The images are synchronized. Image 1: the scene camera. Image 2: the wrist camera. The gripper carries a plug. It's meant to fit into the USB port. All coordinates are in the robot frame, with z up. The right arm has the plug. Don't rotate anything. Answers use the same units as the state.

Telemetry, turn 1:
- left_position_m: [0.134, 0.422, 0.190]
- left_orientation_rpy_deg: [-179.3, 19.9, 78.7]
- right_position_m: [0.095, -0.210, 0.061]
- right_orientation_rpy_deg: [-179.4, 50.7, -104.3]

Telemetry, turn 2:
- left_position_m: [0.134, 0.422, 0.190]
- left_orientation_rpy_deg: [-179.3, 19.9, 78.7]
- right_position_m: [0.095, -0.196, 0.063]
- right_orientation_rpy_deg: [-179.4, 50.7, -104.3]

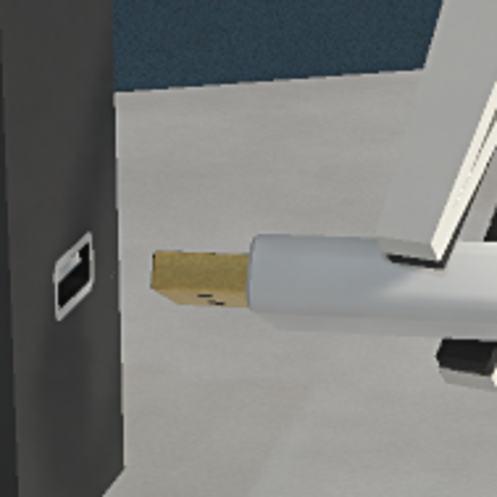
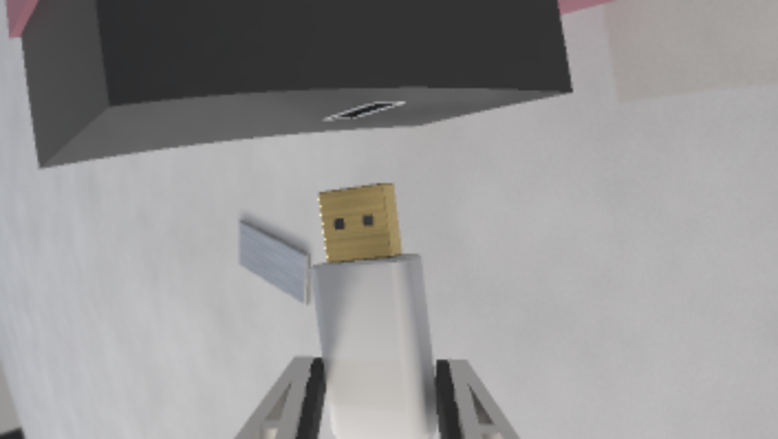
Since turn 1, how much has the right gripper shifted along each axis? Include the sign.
[0.000, 0.014, 0.002]

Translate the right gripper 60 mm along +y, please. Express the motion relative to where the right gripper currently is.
[0.000, 0.060, 0.000]
